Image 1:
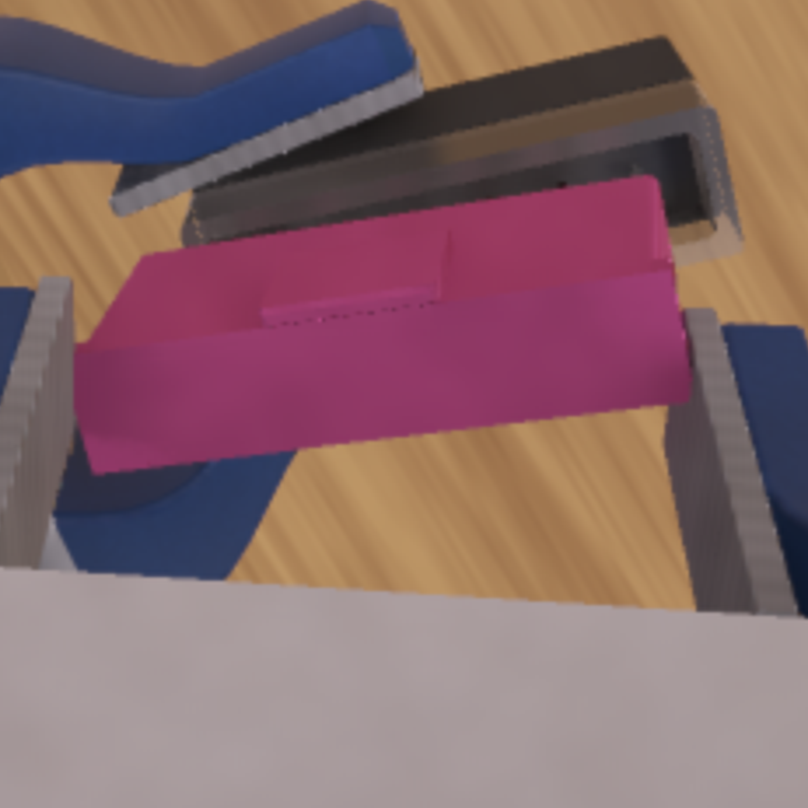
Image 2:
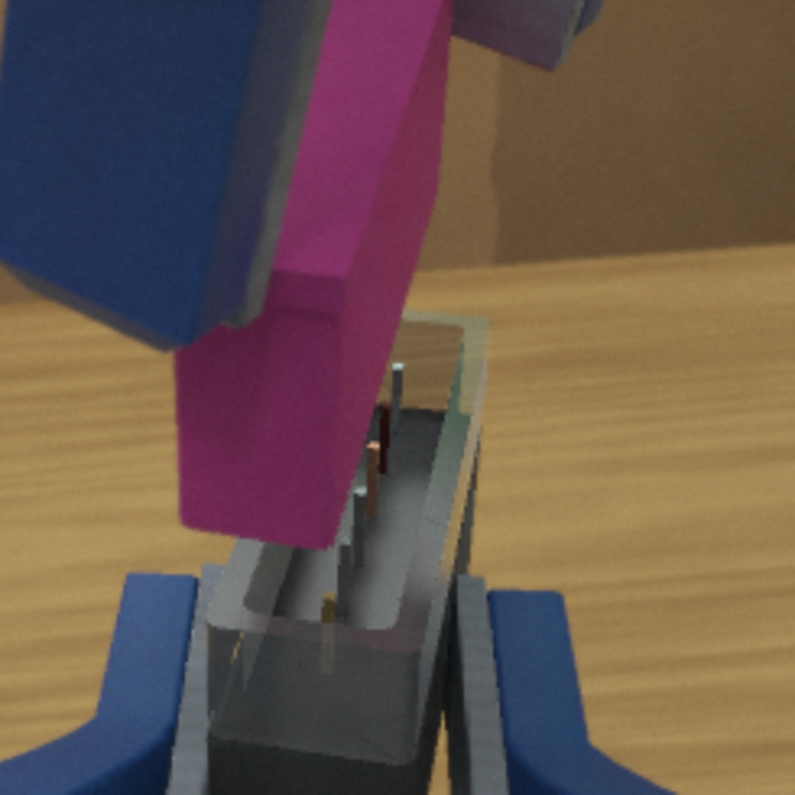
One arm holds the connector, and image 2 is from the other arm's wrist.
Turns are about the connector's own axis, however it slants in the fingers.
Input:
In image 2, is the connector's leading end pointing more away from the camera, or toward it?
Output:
away
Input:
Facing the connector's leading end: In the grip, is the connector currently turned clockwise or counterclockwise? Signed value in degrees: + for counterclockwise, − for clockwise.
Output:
-15.3
